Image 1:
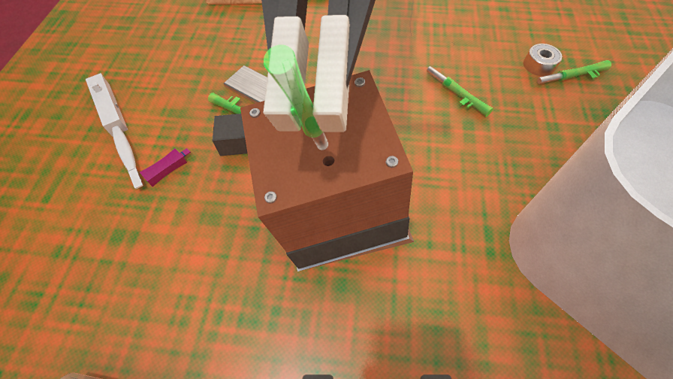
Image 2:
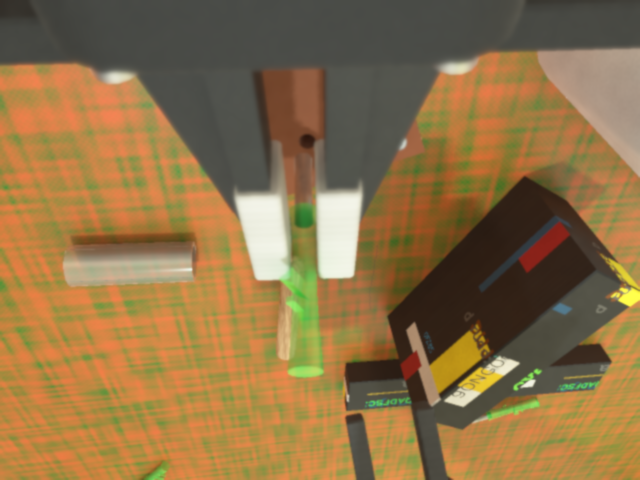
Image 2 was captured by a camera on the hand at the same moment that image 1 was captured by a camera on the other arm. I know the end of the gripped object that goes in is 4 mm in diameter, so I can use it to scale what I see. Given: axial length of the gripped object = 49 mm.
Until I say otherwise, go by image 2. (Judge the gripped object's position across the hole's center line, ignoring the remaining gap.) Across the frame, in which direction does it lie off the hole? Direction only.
left
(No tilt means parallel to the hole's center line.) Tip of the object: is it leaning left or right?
Left.
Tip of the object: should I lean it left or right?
Right.
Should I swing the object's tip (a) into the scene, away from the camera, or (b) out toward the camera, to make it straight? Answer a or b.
a
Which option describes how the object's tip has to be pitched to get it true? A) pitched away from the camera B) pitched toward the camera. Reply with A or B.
A
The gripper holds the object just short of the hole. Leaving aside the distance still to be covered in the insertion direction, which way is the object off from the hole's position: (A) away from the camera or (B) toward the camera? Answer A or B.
B
